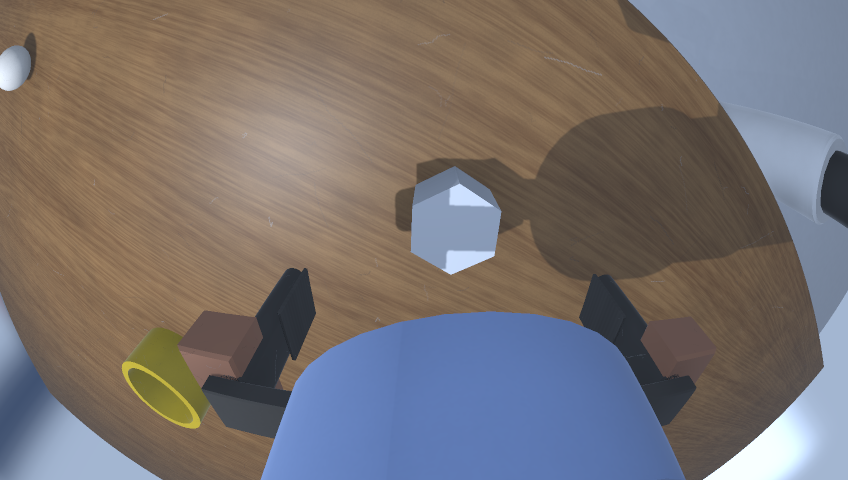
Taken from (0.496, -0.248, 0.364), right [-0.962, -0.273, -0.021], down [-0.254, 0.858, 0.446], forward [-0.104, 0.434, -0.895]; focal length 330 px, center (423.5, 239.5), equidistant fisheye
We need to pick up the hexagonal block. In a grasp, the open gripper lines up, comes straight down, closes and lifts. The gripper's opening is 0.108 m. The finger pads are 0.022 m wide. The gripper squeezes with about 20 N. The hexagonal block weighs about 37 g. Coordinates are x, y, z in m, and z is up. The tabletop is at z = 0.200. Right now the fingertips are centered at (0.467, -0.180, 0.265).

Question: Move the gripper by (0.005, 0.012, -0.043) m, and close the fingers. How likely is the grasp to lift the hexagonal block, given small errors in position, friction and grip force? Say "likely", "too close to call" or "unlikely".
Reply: too close to call

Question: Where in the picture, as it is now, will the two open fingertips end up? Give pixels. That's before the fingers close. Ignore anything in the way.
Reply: (326, 259) and (535, 264)

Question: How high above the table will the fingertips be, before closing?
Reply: 0.023 m

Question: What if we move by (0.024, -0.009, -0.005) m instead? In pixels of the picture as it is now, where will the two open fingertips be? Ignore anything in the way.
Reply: (262, 249) and (542, 257)

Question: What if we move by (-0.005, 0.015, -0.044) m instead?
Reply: (344, 267) and (548, 272)

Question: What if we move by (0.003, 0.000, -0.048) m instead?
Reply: (335, 235) and (545, 240)

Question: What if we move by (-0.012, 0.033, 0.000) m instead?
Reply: (331, 355) and (568, 357)

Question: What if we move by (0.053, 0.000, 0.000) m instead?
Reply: (198, 255) and (463, 266)

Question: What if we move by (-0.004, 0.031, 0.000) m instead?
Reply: (316, 348) and (557, 352)

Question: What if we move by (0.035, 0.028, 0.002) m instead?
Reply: (233, 320) and (482, 336)
